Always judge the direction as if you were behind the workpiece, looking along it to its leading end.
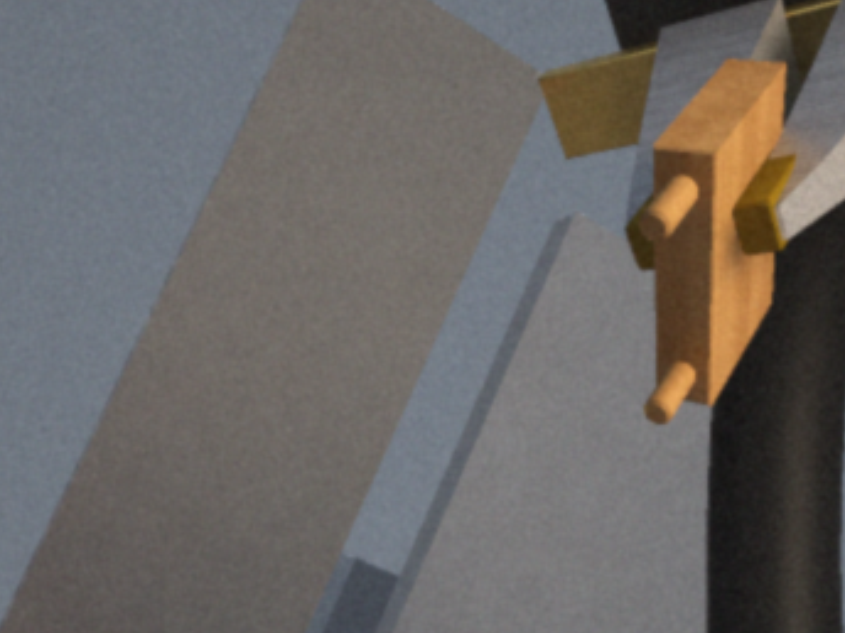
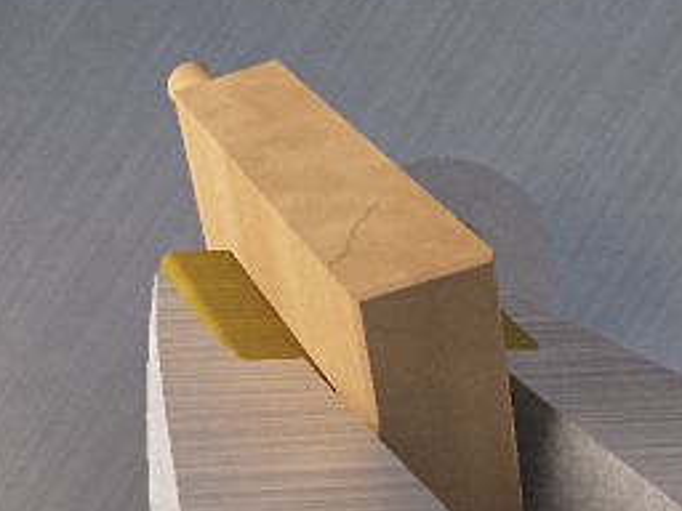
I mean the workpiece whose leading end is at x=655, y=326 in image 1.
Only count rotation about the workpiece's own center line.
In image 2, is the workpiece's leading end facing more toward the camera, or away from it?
Away
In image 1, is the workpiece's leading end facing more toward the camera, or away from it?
Toward
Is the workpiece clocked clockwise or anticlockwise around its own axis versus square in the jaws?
Anticlockwise
